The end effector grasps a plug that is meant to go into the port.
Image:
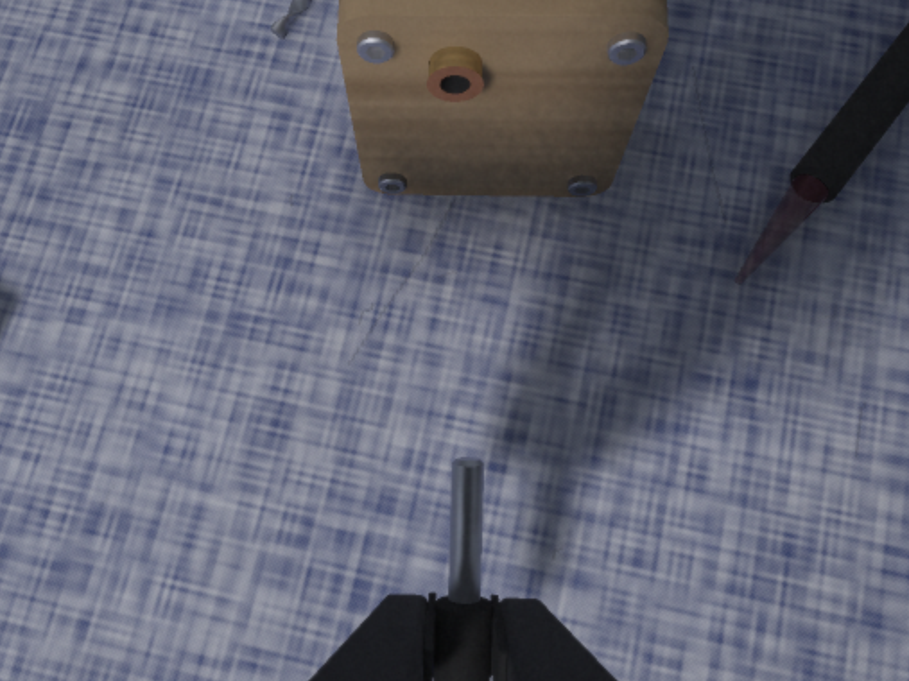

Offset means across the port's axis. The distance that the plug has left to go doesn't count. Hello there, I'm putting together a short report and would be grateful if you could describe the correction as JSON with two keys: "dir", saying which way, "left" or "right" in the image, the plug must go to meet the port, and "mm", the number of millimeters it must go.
{"dir": "left", "mm": 2.8}

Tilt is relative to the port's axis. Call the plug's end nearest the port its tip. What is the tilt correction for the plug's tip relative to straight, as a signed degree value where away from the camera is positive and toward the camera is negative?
+19°

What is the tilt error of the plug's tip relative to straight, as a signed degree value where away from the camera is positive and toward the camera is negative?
-19°

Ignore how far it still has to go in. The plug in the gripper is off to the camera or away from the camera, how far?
To the camera, 5.0 mm.
